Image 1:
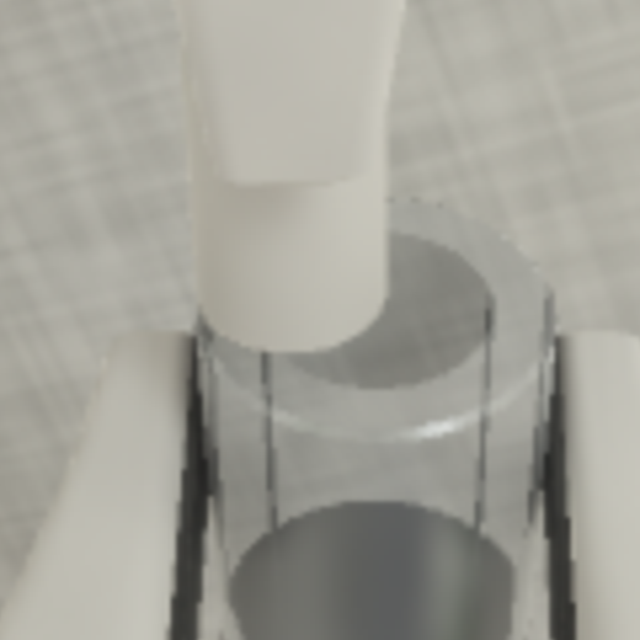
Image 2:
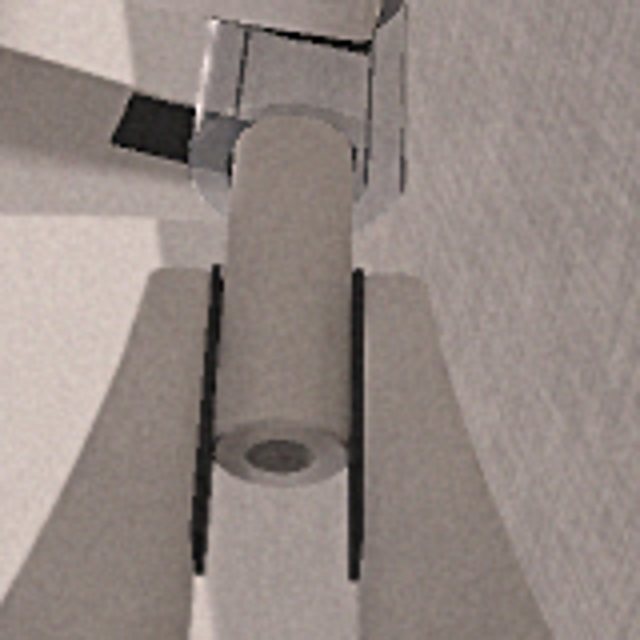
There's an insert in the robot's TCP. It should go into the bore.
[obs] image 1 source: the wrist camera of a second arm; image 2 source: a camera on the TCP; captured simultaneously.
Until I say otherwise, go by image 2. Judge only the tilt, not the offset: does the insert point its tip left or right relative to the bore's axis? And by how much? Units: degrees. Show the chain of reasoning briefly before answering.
Tip at (293, 155)
20 mm back along its center line: (284, 353)
If it were straight, that would be at (273, 353)
The difference has a component of 11.7 px right
At about 13.47 px/mm, that's 11.7 / 13.47 = 0.9 mm
Its rear end leans asin(0.9 / 20) = 3° that way, so its tip points left
Answer: left, 3°
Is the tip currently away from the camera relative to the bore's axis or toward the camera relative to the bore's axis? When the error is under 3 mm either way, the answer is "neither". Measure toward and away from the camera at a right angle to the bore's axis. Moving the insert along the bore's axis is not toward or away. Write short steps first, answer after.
Image 2: tip at (293, 155), bore at (296, 175)
Image 1: tip at (291, 290), bore at (376, 306)
Let g be the gap along the axis, d the offset away from image 2's camera, and s the offset to the right in image 2
s ≈ -0.5 mm
In image 2 it looks -1.7 mm out along the axis: 0.76 g + 0.65 d = -1.7
In image 1 it looks -4.4 mm across the axis (right is positive): 1.0 d - 0.02 s = -4.4
Solving: g = 1.5 mm, d = -4.4 mm
Answer: toward
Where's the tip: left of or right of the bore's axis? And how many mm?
left, 0.5 mm
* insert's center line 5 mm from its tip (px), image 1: (288, 214)
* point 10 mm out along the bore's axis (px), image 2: (287, 266)
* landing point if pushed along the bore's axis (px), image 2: (294, 140)
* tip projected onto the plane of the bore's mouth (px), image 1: (291, 313)
